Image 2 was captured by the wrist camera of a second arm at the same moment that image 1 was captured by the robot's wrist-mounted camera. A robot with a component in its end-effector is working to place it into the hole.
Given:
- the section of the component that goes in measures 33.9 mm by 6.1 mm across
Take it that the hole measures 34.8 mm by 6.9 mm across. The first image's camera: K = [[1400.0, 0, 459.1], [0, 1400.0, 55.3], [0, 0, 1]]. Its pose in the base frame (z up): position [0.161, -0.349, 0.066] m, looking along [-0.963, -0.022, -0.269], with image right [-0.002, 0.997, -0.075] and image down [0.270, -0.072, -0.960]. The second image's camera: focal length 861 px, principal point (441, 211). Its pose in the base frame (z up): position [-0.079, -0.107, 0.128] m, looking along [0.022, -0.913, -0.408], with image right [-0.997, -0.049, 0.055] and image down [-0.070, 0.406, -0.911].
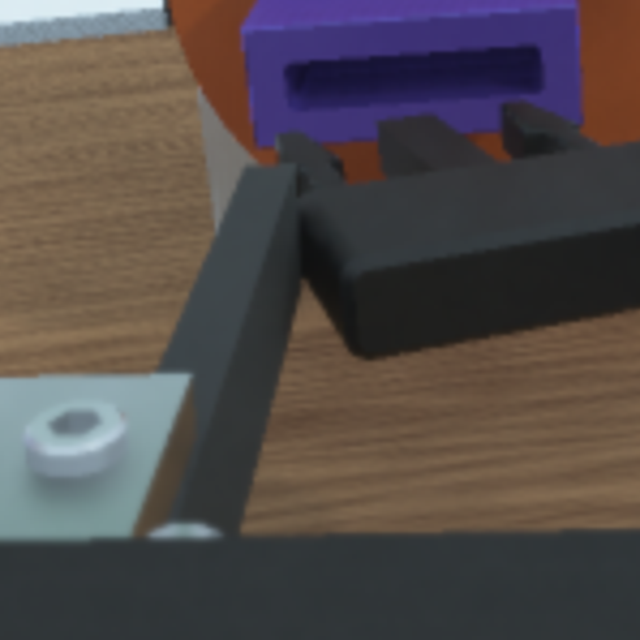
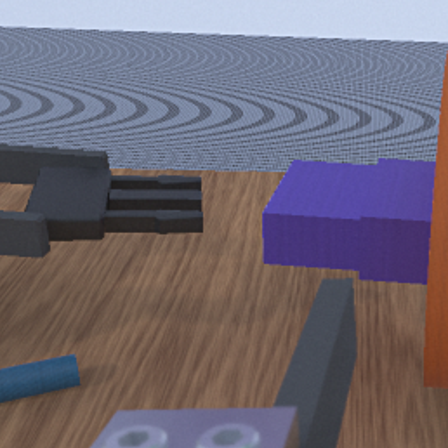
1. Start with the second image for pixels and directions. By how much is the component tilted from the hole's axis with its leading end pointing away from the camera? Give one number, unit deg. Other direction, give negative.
18
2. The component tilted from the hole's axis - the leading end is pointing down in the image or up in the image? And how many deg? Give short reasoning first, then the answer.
Leading end at (202, 203)
50 mm back along its center line: (34, 202)
If it were straight, that would be at (50, 192)
The difference has a component of 10.3 px down in the image
At about 3.15 px/mm, that's 10.3 / 3.15 = 3.3 mm
Its back end leans asin(3.3 / 50) = 4° that way, so its leading end points up in the image
=> Up, 4°
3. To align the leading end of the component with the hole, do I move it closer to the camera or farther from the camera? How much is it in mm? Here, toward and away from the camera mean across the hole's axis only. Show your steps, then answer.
The second image: leading end at (202, 203), hole at (278, 208)
The first image: leading end at (405, 141), hole at (413, 78)
Let g be the gap along the axis, d the offset away from the second image's camera, and s the offset downward in the second image
s ≈ 0.1 mm
In the second image it looks 24.5 mm out along the axis: 0.98 g - 0.21 d = 24.5
In the first image it looks -0.1 mm across the axis (right is positive): -0.81 d + 0.58 s = -0.1
Solving: g = 25.0 mm, d = 0.2 mm
=> Closer, 0.2 mm
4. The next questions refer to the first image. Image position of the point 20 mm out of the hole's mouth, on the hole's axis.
(408, 125)
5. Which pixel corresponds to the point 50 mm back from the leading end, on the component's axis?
(563, 274)
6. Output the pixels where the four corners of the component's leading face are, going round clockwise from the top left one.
(274, 133), (525, 98), (528, 147), (279, 185)
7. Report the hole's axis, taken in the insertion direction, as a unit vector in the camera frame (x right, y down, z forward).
[0.00, -0.27, 0.96]
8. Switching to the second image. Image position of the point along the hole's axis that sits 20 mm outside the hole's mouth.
(217, 204)
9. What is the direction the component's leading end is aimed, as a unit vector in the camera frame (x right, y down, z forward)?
[0.96, 0.00, 0.29]
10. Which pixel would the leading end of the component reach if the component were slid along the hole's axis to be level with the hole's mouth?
(278, 208)
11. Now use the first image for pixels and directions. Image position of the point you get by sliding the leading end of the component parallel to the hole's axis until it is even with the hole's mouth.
(412, 79)
